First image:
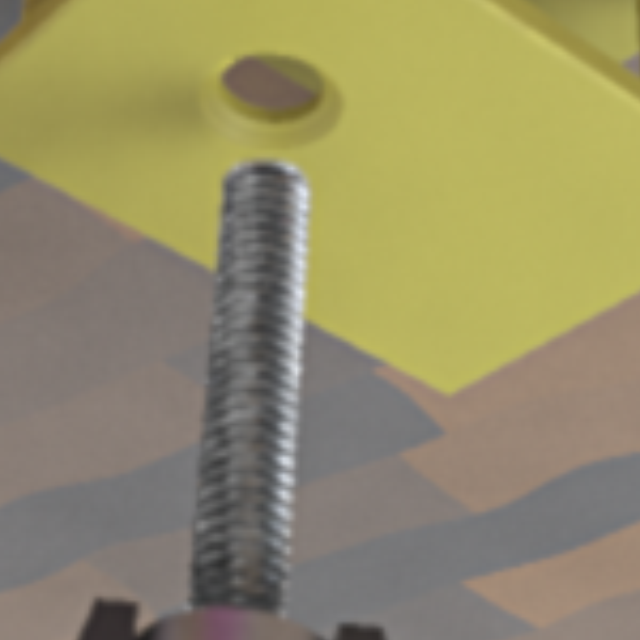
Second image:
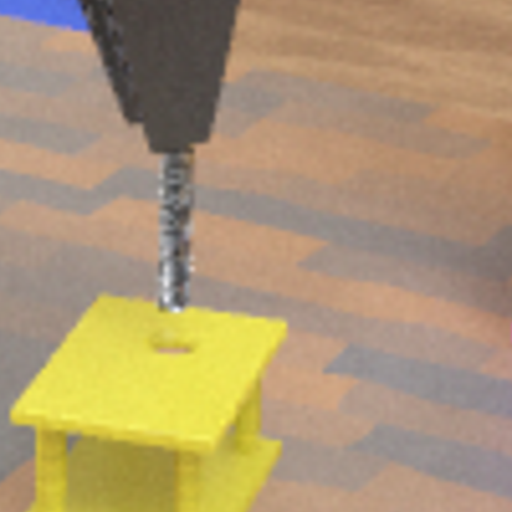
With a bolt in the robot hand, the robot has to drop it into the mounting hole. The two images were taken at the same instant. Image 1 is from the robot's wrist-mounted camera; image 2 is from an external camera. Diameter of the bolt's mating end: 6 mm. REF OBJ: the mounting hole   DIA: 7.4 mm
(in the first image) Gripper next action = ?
It's lined up and straight, so slide it straight in.
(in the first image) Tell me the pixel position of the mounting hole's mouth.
[270, 102]
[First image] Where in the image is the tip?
[266, 182]
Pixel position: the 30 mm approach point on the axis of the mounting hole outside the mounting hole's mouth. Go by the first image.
[242, 479]
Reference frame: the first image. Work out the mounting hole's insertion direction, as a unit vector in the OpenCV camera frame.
[0.07, -0.80, 0.59]
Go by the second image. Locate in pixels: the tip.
[173, 306]
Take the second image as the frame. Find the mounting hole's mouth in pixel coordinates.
[172, 342]
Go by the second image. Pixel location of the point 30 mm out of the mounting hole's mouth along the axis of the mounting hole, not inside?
[177, 182]
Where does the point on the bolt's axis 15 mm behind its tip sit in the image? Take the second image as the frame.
[175, 226]
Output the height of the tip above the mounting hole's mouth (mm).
7
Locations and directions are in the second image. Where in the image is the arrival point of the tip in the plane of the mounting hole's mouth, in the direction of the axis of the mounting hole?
[172, 343]
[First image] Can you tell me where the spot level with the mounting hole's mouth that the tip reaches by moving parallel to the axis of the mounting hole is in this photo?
[272, 104]
